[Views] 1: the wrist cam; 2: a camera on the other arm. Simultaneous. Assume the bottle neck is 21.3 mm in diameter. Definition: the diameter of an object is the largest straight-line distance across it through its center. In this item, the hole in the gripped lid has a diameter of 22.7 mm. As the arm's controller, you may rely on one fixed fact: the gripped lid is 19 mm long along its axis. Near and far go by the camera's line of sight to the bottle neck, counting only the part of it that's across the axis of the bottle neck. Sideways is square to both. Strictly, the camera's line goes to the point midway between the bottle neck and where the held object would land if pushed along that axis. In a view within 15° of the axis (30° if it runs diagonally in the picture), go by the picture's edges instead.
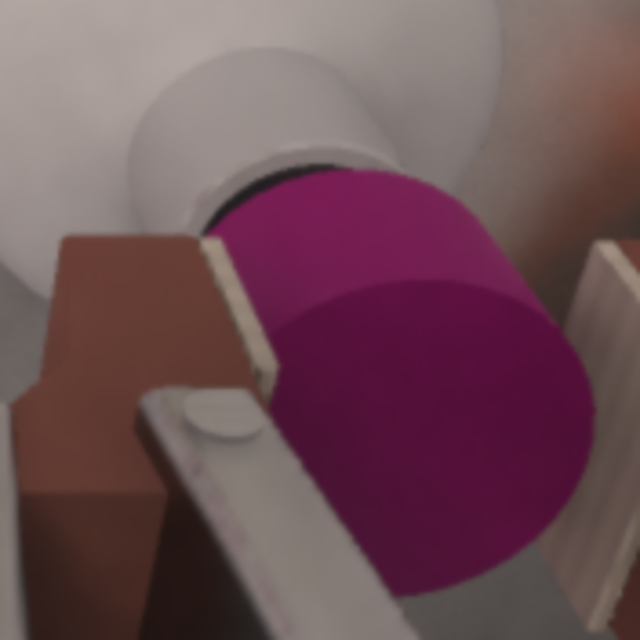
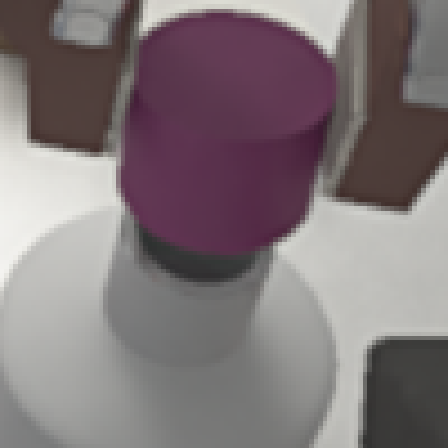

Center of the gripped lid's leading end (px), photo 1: x=333, y=320
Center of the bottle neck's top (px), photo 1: x=298, y=256
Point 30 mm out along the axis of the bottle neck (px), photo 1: x=417, y=486
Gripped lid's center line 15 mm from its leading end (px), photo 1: x=381, y=415
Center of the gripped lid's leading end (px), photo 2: x=213, y=186
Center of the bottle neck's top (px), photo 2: x=199, y=232
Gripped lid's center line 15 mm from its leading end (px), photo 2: x=228, y=99
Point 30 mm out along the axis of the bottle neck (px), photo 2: x=246, y=81
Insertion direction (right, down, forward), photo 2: [-0.06, 0.63, 0.78]
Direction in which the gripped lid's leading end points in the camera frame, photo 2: [0.00, 0.72, 0.69]
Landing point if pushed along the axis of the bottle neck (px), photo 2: x=199, y=231
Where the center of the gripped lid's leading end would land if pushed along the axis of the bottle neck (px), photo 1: x=299, y=254
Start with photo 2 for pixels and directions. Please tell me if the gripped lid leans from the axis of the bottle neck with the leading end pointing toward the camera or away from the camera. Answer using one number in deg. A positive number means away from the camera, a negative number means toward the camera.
-6
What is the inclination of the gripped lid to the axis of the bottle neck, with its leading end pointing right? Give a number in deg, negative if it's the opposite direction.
6
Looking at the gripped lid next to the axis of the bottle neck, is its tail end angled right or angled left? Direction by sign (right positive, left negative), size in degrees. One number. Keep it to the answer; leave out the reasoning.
-6
